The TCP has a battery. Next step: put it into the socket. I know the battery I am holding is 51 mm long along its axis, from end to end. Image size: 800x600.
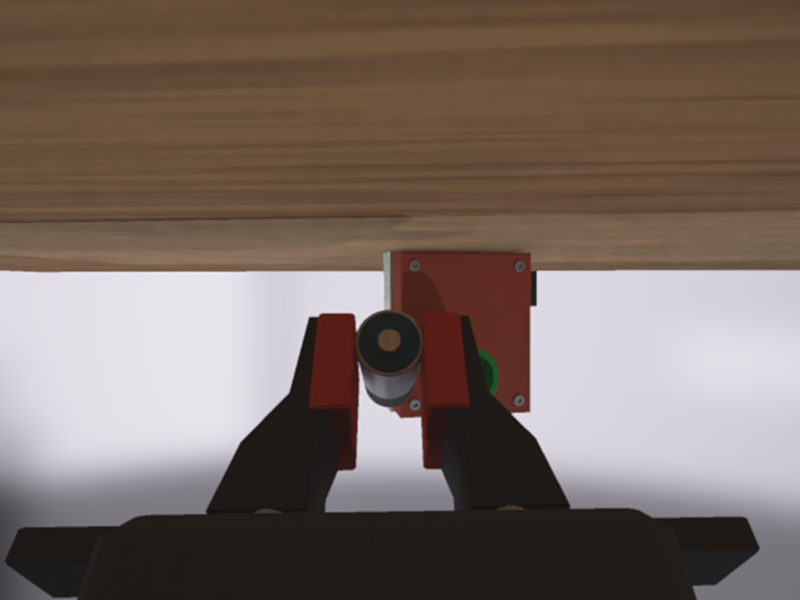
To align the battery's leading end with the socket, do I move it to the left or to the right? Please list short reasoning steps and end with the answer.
Tip at [389, 382], socket at [470, 377]
Gap along the axis ≈ 20.2 mm
Pushed straight in, it lands at [379, 372]
Its miss has a component of 91.0 px to the left
Scale that way ≈ 2.97 px/mm
Offset = 91.0 / 2.97 = 30.6 mm
So: Right
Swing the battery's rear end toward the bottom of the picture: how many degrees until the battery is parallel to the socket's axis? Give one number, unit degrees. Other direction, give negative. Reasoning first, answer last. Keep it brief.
Tip at [389, 382]
50 mm back along its center line: [389, 342]
If it were straight, that would be at [429, 422]
The difference has a component of 78.6 px toward the top of the picture
At about 4.86 px/mm, that's 78.6 / 4.86 = 16.2 mm
Its rear end leans asin(16.2 / 50) = 19° that way, so its tip points toward the bottom of the picture
So: 19
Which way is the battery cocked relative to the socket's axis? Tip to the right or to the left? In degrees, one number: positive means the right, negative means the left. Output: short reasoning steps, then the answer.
Tip at [389, 382]
50 mm back along its center line: [389, 342]
If it were straight, that would be at [429, 422]
The difference has a component of 36.7 px to the left
At about 4.78 px/mm, that's 36.7 / 4.78 = 7.7 mm
Its rear end leans asin(7.7 / 50) = 9° that way, so its tip points to the right
So: 9
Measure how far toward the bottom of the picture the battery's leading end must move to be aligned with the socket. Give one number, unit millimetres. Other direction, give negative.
2.6
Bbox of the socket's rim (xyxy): [446, 353, 493, 402]
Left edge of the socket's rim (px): [446, 378]
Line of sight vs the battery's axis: 10°
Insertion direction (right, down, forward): [-0.19, -0.02, 0.98]
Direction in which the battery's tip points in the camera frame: [-0.03, 0.30, 0.95]
